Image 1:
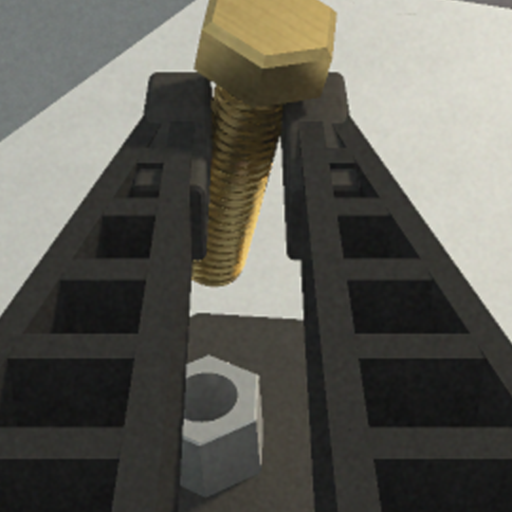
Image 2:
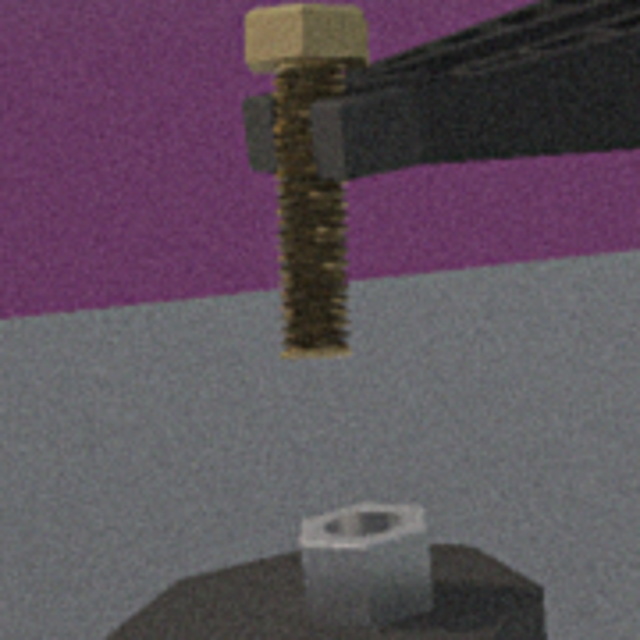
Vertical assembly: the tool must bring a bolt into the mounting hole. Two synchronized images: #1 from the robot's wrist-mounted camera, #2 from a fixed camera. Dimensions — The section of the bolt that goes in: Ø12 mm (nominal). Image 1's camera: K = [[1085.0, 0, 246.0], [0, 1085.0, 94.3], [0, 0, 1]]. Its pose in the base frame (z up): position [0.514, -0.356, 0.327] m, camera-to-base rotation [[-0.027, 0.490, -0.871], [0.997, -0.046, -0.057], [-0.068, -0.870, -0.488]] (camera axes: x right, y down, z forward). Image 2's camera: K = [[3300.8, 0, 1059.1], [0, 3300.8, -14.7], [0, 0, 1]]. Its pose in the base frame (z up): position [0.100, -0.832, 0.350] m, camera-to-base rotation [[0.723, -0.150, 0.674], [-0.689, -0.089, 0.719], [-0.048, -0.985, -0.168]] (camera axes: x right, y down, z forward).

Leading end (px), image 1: (210, 261)
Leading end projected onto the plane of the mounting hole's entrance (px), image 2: (331, 525)
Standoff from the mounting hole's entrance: 28 mm
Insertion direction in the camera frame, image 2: [0.05, 0.98, 0.17]
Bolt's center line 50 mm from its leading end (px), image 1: (264, 46)
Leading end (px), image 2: (316, 357)
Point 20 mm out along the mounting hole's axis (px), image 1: (194, 313)
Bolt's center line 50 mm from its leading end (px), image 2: (308, 49)
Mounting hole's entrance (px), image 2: (363, 523)
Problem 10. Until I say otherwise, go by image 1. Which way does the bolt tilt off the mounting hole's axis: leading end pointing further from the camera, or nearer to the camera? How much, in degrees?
Further, 14°
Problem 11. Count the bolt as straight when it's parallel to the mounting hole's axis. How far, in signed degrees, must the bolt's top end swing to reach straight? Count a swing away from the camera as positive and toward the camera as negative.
+14°
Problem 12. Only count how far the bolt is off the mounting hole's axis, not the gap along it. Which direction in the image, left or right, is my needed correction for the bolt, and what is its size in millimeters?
Left, 4 mm
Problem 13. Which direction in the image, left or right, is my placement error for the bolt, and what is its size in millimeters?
Right, 4 mm
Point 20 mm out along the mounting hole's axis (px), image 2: (353, 404)
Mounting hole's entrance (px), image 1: (204, 396)
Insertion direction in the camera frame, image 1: [0.07, 0.87, 0.49]
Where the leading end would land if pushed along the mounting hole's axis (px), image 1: (223, 380)
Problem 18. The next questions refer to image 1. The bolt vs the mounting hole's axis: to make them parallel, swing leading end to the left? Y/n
No
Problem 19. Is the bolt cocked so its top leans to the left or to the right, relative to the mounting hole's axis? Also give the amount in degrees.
Right, 13°
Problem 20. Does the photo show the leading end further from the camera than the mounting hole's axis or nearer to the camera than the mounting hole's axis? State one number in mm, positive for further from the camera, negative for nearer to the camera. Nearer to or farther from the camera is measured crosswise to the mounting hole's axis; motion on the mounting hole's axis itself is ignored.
+4
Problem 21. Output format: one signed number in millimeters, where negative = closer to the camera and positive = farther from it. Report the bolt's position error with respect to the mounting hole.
4
